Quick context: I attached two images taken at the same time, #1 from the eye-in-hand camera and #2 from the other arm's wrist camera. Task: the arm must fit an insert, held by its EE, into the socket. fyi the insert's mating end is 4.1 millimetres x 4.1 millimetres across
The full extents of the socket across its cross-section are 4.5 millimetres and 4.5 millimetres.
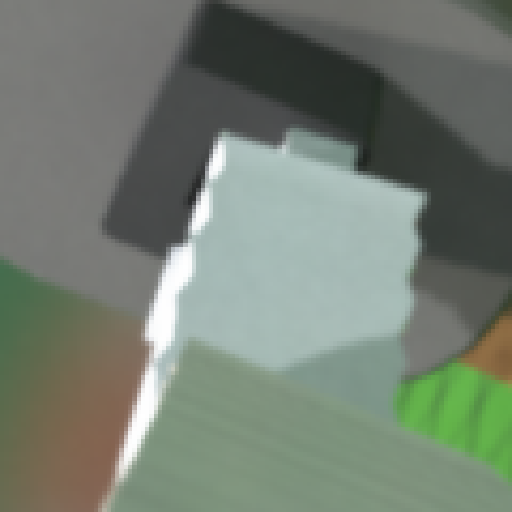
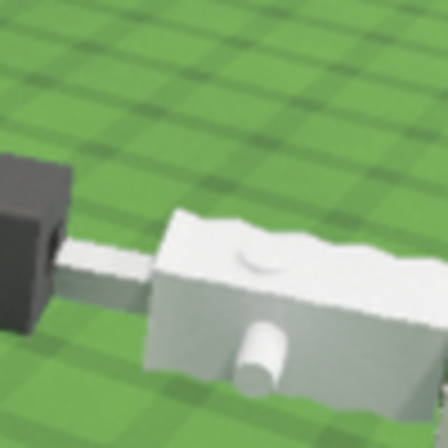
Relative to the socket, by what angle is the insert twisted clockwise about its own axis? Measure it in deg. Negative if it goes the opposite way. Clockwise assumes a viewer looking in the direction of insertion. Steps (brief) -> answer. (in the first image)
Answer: Across its leading end, its midline runs from (281, 154) to (347, 174)
Matched to the socket, that would run from (282, 151) to (345, 178)
So it's rolled about 8° counterclockwise
=> -8
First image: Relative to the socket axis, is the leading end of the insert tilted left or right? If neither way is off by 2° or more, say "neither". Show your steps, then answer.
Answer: Leading end at (314, 164)
20 mm back along its center line: (278, 333)
If it were straight, that would be at (278, 334)
The difference has a component of 0.3 px left
At about 19.59 px/mm, that's 0.3 / 19.59 = 0.0 mm
Its tail end leans asin(0.0 / 20) = 0° that way
=> neither
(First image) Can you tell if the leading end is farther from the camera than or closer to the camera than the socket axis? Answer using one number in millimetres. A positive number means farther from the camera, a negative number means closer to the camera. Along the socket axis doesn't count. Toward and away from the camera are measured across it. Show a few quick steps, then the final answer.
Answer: The first image: leading end at (314, 164), socket at (233, 189)
The second image: leading end at (59, 268), socket at (52, 250)
Let g be the gap along the axis, d the offset away from the first image's camera, and s the offset to the right in the first image
s ≈ 4.3 mm
In the first image it looks -2.6 mm out along the axis: 0.46 g + 0.89 d - 0.03 s = -2.6
In the second image it looks 1.0 mm out along the axis: 0.98 g - 0.14 d + 0.11 s = 1.0
Solving: g = 0.1 mm, d = -2.8 mm
=> -2.8
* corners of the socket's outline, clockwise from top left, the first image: (213, 143), (284, 173), (253, 233), (184, 204)
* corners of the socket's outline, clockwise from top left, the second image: (60, 218), (55, 261), (43, 282), (48, 238)
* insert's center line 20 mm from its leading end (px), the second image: (267, 310)
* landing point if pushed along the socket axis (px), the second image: (57, 268)
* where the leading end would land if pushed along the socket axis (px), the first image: (314, 163)
